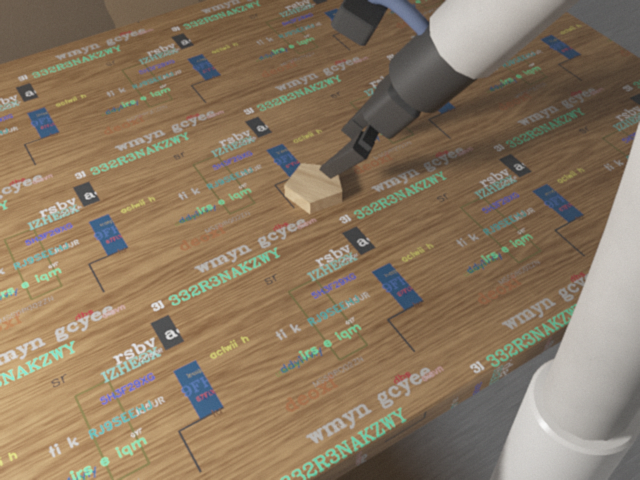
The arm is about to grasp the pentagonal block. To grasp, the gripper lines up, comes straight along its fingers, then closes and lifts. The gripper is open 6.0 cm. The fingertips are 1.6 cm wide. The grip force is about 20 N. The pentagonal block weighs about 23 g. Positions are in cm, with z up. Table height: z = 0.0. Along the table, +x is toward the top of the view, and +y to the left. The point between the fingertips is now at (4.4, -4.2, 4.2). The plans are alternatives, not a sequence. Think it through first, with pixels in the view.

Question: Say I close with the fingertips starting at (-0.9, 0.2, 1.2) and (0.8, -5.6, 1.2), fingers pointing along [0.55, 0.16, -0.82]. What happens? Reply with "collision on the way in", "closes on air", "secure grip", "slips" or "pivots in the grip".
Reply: Open fingertips: (294, 209) and (349, 198)
Their height above the table: 1.2 cm
Way in: clear.
The fingers overlap it by 0.3 cm from their tips.
They meet a corner or a slope.
That's too steep for friction to hold.
Answer: slips

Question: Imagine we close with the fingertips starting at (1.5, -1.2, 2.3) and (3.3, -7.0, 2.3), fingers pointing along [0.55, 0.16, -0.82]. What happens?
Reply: Open fingertips: (307, 185) and (362, 173)
Their height above the table: 2.3 cm
Way in: clear.
Between the pads: nothing. They close 0.3 cm short of it.
Answer: The fingers miss it, and close on air.
